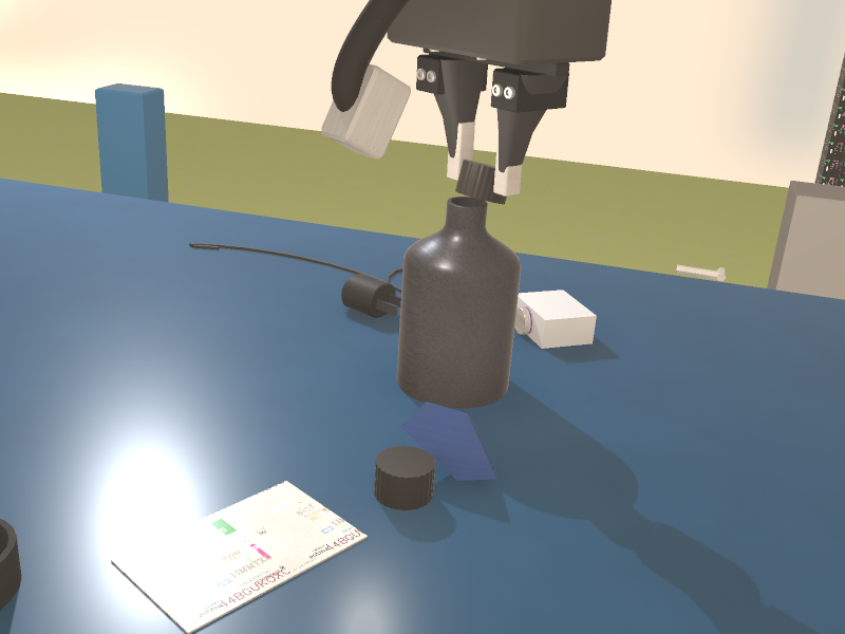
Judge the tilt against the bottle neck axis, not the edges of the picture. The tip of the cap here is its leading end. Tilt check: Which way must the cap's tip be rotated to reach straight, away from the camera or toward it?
The tip must be rotated 11° away from the camera.
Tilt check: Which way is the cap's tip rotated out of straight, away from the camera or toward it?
The tip is rotated 11° toward the camera.
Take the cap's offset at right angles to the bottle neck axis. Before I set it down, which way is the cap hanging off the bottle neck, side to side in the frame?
Right
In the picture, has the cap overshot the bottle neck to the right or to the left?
It has overshot to the right.
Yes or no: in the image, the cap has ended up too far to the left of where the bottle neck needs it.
No
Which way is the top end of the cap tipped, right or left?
It's tipped right.
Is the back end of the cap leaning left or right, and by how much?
Right, 10°
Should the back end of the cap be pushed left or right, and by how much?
Left, 10°
